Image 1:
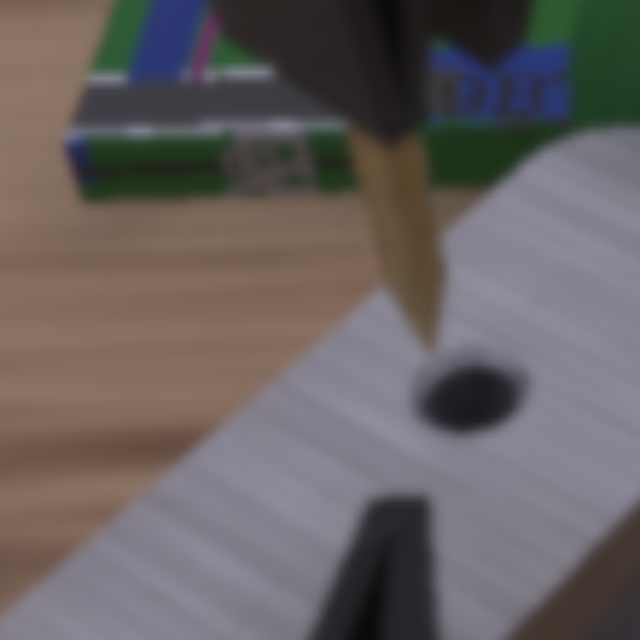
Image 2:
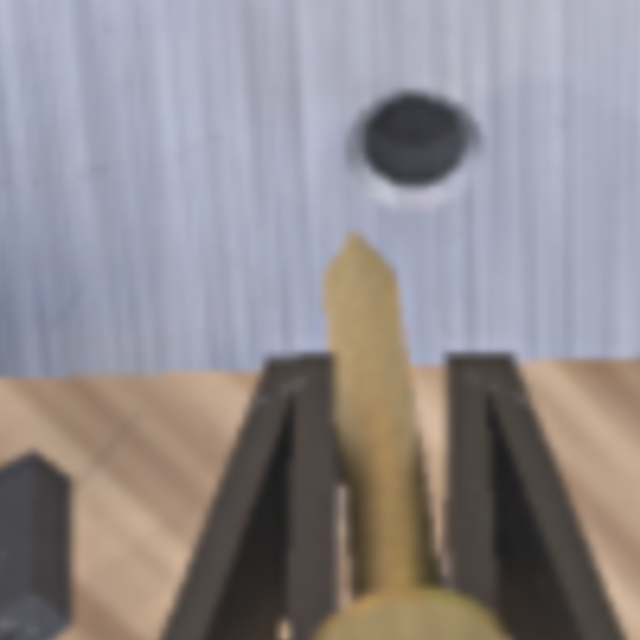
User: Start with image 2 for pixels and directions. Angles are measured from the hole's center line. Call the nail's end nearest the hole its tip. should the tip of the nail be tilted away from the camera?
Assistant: no
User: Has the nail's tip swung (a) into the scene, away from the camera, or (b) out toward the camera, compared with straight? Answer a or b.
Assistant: a
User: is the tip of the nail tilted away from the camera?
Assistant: yes
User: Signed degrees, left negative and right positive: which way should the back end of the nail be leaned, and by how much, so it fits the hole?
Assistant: -4°
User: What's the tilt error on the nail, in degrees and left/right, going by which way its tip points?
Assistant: 4° left
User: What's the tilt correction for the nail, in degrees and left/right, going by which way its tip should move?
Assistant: 4° right
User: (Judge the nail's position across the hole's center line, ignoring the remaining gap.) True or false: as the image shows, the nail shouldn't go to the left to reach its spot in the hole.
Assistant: True
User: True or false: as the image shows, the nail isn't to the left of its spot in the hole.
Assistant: False
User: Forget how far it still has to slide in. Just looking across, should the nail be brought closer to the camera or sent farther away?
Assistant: closer
